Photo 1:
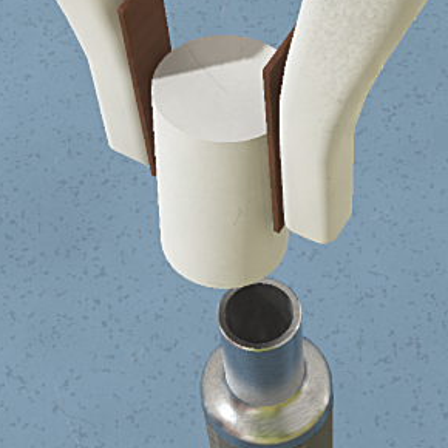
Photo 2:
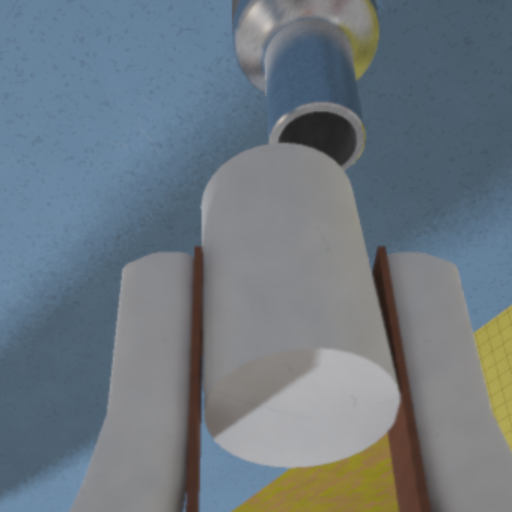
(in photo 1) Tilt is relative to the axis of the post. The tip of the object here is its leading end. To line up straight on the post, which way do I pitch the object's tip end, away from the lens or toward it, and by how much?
Away from the lens, 4°

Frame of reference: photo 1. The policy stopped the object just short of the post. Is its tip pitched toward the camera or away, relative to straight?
Its tip is pitched toward the camera.

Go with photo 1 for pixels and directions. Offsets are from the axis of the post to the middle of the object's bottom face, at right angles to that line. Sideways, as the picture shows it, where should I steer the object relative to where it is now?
Further right

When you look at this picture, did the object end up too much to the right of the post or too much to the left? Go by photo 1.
left

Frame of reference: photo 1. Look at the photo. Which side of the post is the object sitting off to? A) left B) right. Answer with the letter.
A

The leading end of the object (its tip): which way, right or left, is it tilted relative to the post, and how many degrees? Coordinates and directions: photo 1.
Left, 5°

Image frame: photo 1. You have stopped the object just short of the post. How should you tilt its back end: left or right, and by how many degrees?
Left, 5°

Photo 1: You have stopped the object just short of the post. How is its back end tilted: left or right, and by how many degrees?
Right, 5°

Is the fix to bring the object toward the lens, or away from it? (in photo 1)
Toward the lens, 4.6 mm.
